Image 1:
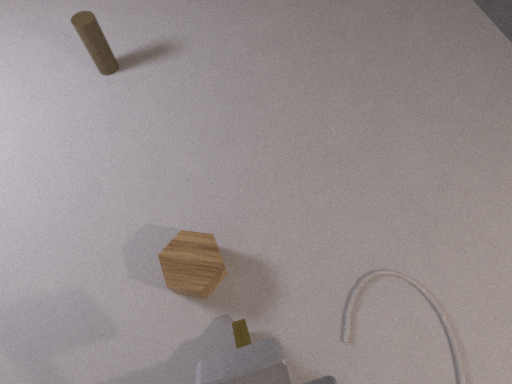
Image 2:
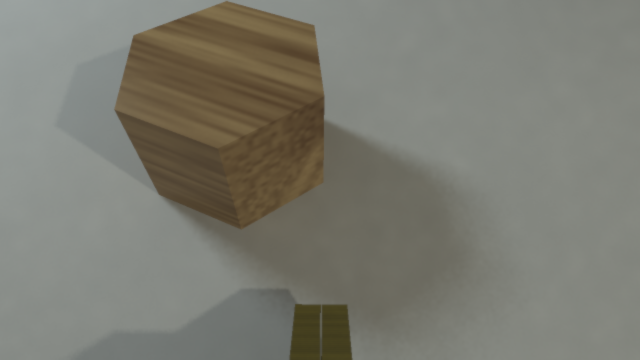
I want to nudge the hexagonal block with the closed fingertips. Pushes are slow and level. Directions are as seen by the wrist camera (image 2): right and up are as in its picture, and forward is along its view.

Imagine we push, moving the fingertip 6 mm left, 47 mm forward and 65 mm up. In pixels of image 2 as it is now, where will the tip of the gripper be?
[303, 115]

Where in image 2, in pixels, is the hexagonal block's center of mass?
[233, 113]

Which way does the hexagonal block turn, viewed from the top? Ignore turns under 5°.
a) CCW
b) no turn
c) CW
a

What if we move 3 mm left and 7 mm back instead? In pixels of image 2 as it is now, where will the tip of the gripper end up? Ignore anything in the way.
[308, 344]
